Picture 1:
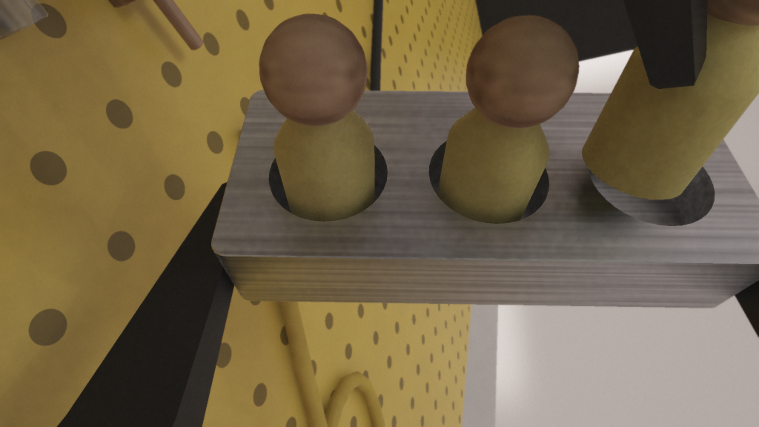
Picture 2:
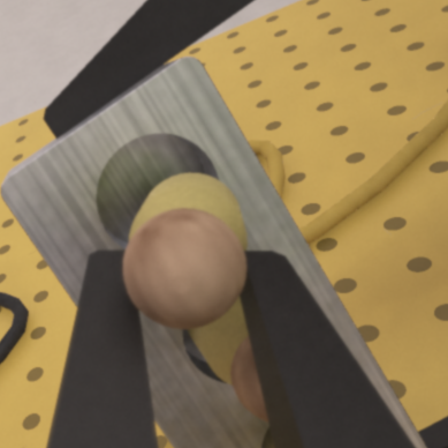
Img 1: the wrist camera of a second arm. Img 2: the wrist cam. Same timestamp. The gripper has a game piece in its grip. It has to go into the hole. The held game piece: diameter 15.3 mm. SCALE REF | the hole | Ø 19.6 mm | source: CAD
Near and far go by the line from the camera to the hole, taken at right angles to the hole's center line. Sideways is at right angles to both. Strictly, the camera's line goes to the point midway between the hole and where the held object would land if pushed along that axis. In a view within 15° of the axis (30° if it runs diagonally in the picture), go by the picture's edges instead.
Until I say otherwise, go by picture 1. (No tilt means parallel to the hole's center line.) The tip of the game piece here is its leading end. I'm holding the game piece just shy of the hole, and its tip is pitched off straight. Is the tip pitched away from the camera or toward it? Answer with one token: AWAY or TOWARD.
TOWARD

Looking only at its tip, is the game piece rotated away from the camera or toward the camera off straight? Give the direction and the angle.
Toward the camera, 13°

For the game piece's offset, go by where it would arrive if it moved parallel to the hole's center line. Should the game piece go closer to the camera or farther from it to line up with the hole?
Farther
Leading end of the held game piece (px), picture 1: (630,168)
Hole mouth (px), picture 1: (649,176)
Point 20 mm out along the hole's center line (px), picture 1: (728,75)
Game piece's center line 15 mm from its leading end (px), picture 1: (687,79)
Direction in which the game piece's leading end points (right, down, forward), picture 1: [-0.11, 0.72, 0.68]
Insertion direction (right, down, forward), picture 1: [0.00, 0.57, 0.82]
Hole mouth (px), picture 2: (158,196)
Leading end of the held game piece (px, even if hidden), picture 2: (190,222)
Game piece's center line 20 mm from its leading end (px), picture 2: (186,250)
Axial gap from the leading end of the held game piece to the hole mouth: 4 mm
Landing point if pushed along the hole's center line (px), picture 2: (185,218)
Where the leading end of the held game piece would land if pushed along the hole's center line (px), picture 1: (619,183)

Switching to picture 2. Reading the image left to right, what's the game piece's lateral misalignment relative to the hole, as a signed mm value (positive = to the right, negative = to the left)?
+4 mm

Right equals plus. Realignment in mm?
-4 mm
